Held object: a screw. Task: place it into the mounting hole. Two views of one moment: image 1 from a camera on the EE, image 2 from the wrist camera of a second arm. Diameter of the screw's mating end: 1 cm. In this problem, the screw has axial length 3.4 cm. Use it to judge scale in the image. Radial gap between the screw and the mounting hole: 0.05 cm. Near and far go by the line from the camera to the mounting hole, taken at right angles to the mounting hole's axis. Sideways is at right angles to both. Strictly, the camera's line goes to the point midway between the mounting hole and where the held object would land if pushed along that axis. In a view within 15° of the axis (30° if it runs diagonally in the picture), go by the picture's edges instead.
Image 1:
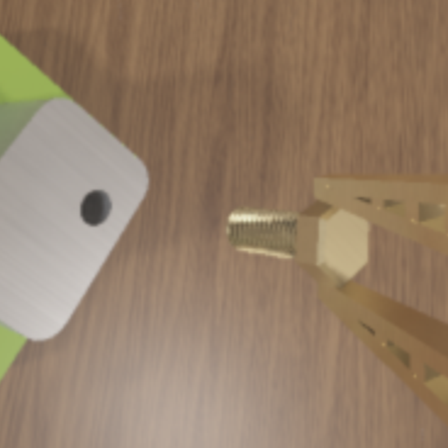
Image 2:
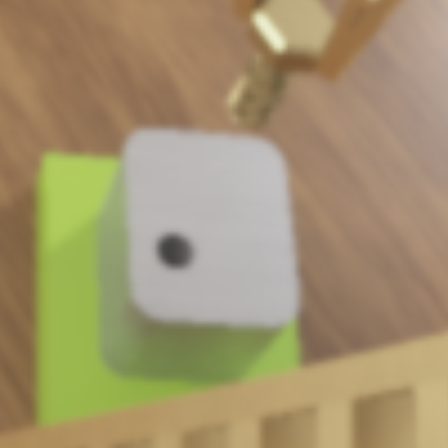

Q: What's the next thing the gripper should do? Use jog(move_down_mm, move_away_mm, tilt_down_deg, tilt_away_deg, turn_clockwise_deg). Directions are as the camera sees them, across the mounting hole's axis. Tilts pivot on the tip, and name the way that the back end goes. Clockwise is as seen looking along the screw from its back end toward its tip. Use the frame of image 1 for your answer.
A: jog(-0.1, 0.0, 0, 0, 0)
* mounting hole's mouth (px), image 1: (96, 207)
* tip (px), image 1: (240, 227)
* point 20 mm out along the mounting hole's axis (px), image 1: (131, 212)
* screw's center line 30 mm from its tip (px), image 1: (333, 240)
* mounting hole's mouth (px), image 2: (175, 251)
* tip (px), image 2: (249, 111)
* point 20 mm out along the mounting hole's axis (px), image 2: (194, 215)
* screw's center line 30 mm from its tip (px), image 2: (292, 30)
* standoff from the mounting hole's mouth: 68 mm
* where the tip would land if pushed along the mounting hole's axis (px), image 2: (175, 251)
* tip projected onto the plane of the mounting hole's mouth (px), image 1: (96, 208)
